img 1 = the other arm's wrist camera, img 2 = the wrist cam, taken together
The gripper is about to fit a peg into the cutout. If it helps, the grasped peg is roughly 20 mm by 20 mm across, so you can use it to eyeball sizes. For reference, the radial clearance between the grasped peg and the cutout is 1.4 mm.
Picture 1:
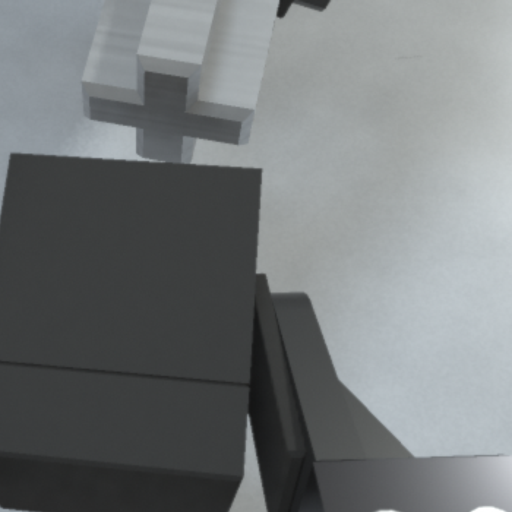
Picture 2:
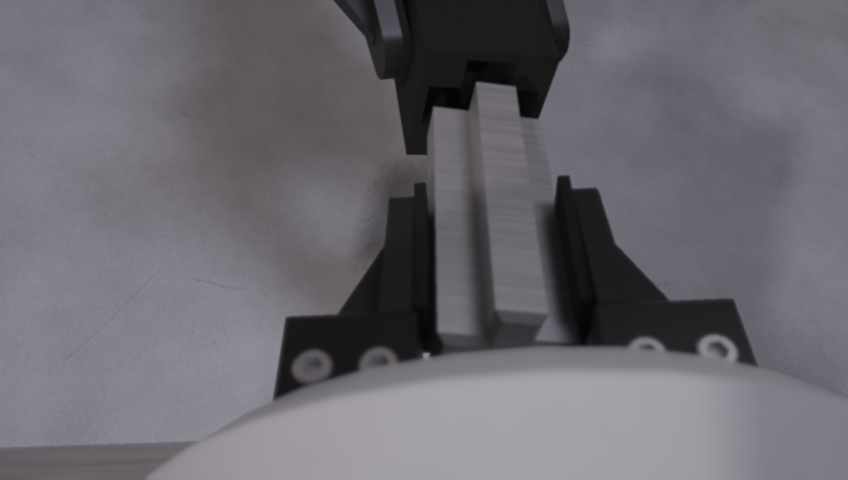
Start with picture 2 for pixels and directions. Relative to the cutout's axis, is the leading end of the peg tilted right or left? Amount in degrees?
7° right

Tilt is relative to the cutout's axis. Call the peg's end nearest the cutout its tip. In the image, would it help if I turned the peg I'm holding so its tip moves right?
No

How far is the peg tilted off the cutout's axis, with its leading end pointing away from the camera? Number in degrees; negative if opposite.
3

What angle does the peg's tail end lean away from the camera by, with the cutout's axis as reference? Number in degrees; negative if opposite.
-3

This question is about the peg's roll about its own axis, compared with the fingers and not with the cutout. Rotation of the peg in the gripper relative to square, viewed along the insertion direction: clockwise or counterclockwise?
Clockwise

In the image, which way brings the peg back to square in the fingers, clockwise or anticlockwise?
anticlockwise

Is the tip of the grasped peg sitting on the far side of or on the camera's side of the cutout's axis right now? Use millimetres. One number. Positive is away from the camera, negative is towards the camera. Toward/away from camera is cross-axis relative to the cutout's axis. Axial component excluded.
-5.5

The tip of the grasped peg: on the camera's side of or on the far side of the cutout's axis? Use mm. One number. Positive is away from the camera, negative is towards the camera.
-5.5

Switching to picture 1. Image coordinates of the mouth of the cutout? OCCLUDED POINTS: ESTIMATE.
(134, 220)

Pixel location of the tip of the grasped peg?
(163, 120)

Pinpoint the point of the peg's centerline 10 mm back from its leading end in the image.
(181, 50)

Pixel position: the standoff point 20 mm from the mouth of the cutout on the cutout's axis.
(149, 78)

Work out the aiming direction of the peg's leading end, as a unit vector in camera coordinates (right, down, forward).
[-0.25, 0.91, -0.32]

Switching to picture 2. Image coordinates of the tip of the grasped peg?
(483, 124)

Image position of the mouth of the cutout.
(479, 108)

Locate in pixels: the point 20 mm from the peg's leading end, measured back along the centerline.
(490, 201)

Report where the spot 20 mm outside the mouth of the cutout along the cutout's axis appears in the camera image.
(499, 178)

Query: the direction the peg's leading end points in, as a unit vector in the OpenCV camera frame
[0.00, -0.76, 0.65]

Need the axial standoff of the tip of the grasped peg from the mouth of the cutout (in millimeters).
10.6

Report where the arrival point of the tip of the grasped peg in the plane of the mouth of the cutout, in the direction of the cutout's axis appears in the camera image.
(473, 88)

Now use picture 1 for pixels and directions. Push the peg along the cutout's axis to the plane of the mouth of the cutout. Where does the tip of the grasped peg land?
(155, 201)
